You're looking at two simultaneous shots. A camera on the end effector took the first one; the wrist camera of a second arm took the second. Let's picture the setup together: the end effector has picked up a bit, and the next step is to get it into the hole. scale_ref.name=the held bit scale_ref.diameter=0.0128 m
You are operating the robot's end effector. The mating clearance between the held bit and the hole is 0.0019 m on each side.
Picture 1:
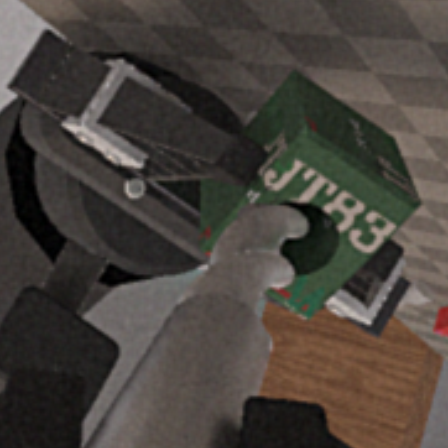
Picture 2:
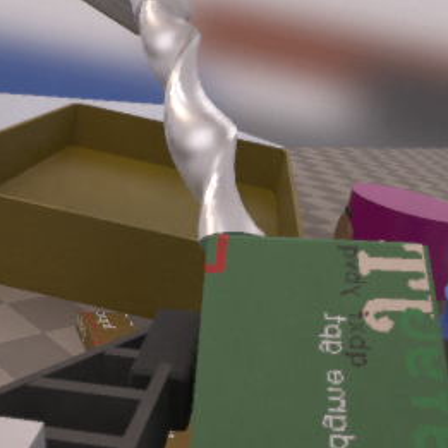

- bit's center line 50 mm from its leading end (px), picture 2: [178, 62]
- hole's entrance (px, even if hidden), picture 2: [302, 289]

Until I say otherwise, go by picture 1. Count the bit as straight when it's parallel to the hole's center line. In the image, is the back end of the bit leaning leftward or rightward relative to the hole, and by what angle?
Leftward, 7°

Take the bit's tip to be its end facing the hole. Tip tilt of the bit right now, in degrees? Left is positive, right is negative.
-7°
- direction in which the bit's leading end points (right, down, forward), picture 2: [0.23, 0.63, -0.74]

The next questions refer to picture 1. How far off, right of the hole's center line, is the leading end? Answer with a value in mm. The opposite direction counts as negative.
-3.6
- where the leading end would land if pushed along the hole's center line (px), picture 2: [233, 302]

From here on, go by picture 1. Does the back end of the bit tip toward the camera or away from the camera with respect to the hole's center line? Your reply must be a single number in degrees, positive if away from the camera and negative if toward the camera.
-16

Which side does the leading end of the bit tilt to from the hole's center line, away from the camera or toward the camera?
away
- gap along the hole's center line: 9.7 mm
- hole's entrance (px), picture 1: [295, 239]
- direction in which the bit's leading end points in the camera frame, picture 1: [0.33, -0.12, 0.93]
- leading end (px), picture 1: [273, 220]

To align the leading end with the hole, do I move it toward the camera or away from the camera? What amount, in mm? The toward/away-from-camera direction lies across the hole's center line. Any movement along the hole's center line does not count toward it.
away, 9.9 mm
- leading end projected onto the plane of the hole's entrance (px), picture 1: [270, 196]
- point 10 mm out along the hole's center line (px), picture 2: [300, 229]
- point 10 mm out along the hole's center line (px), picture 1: [299, 265]
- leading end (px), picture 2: [236, 244]
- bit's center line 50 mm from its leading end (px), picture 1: [236, 298]
